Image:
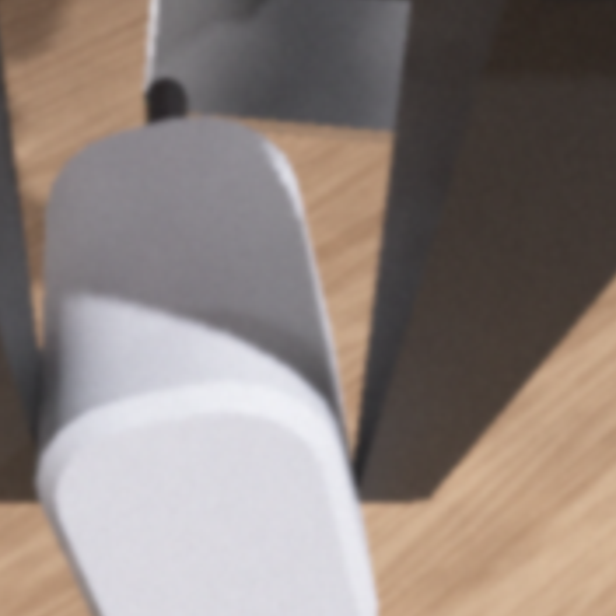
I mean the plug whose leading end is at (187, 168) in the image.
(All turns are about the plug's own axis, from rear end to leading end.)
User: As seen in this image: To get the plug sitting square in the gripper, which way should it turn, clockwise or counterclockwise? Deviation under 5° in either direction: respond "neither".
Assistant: clockwise
